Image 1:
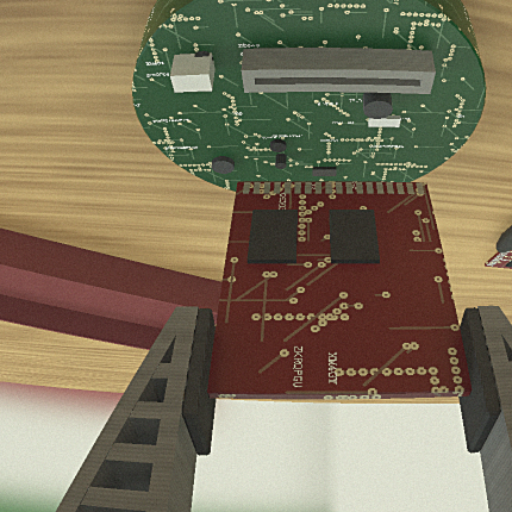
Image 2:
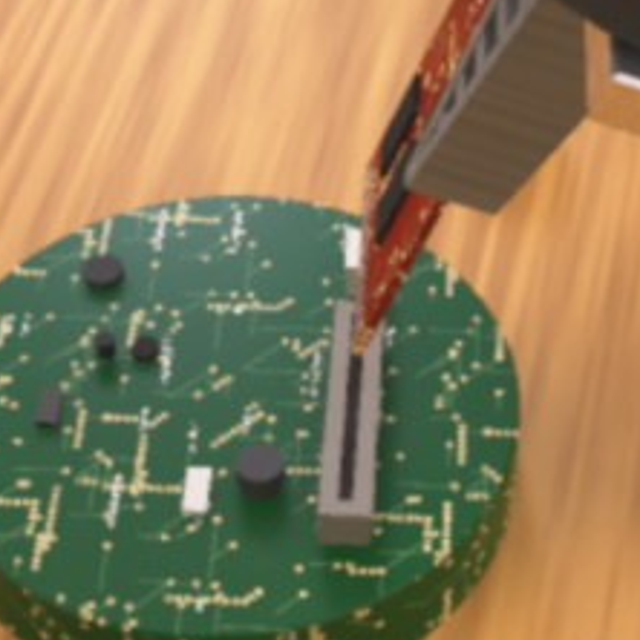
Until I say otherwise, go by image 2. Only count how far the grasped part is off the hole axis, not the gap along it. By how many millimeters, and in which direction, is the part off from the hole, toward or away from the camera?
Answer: 1.9 mm away from the camera
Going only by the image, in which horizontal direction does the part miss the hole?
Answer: Rightward
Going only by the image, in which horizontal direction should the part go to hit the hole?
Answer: Leftward
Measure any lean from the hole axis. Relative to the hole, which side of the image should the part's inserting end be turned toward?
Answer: Right
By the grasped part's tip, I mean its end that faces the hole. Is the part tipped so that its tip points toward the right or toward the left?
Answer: Its tip points toward the left.
